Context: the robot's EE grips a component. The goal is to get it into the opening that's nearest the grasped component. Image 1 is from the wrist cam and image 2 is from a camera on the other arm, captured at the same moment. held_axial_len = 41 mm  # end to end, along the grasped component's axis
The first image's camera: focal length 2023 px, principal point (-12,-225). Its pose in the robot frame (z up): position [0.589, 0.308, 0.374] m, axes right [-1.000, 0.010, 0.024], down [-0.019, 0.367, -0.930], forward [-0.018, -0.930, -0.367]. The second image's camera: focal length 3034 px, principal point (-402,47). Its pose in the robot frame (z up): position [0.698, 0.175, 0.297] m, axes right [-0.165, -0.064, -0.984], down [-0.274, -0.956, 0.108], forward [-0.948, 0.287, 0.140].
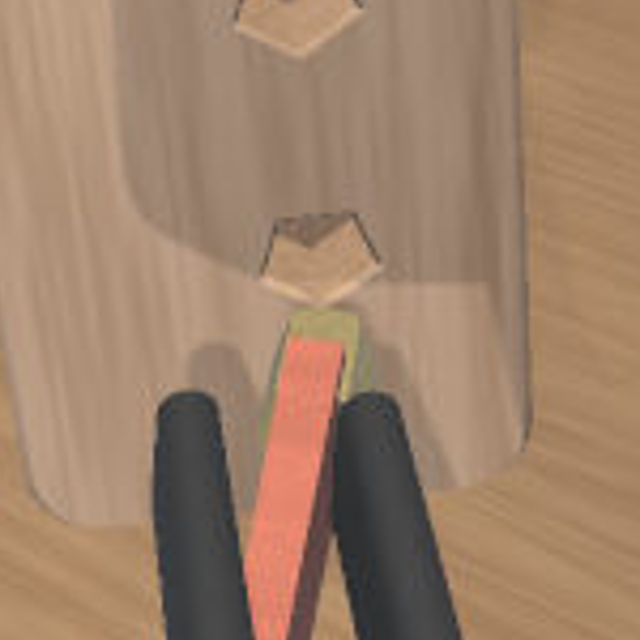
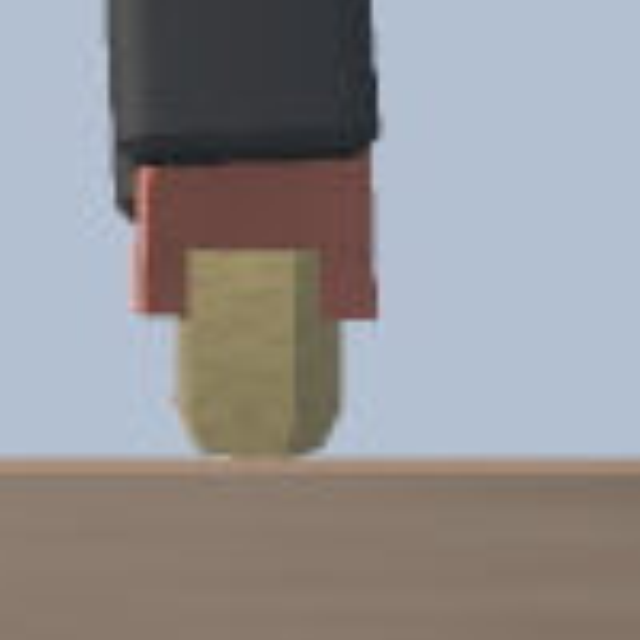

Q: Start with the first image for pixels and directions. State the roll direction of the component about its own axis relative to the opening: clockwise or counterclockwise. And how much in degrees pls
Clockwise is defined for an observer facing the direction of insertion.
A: 3° clockwise
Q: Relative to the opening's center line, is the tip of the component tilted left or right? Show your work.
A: Tip at (330,337)
20 mm back along its center line: (284,569)
If it were straight, that would be at (385,569)
The difference has a component of 98.3 px left
At about 17.12 px/mm, that's 98.3 / 17.12 = 5.7 mm
Its rear end leans asin(5.7 / 20) = 17° that way, so its tip points right
So: right
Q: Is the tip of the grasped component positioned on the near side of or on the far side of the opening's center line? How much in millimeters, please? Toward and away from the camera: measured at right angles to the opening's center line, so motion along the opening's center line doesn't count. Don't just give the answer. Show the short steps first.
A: The first image: tip at (330,337), opening at (319,258)
The second image: tip at (252,449), opening at (170,531)
Let g be the gap along the axis, d the offset away from the first image's camera, and s the offset to the right in the first image
s ≈ -0.5 mm
In the first image it looks 5.2 mm out along the axis: 0.64 g + 0.77 d = 5.2
In the second image it looks 3.5 mm out along the axis: 0.99 g - 0.04 d - 0.12 s = 3.5
Solving: g = 3.6 mm, d = 3.7 mm
So: 3.7 mm to the far side
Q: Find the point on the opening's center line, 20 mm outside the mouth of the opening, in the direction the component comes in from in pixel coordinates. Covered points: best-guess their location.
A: (372,475)
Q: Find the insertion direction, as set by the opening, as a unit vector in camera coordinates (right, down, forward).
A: [-0.01, -0.43, 0.90]
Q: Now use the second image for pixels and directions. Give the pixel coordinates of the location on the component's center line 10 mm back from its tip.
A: (253,221)
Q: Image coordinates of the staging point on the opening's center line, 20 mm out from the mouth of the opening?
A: (147,89)
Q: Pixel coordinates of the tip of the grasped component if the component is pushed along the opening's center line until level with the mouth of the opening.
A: (257,531)
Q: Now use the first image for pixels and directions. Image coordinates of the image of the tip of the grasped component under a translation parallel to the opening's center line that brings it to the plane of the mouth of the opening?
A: (321,301)
